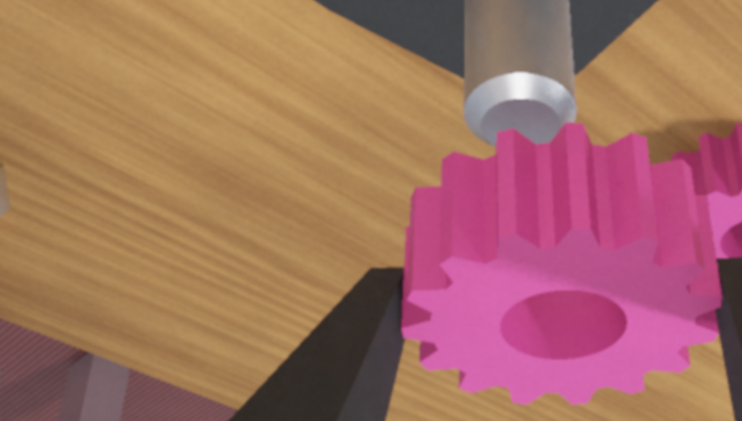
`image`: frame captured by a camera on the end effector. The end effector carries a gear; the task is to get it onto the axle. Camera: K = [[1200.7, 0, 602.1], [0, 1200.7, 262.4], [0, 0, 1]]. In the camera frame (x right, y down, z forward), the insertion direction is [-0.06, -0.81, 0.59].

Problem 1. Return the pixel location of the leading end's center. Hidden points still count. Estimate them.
(558, 225)

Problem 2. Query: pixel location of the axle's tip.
(520, 125)

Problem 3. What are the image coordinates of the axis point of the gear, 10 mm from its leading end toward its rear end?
(562, 297)

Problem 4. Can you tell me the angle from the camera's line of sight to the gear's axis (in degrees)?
52 degrees

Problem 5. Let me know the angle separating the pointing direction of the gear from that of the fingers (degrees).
30 degrees

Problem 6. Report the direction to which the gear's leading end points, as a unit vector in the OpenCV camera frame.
[-0.06, -0.81, 0.59]

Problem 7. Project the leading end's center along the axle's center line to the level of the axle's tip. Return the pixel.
(553, 141)

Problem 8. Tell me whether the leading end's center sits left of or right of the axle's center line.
right

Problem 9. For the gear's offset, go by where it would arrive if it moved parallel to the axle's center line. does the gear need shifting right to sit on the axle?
no

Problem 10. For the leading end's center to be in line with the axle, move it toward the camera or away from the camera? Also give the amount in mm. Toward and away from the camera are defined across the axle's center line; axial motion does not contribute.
toward, 3 mm

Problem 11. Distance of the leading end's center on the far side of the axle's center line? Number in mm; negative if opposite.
3

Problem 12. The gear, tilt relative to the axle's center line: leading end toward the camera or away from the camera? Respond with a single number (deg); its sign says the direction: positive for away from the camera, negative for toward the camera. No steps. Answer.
0
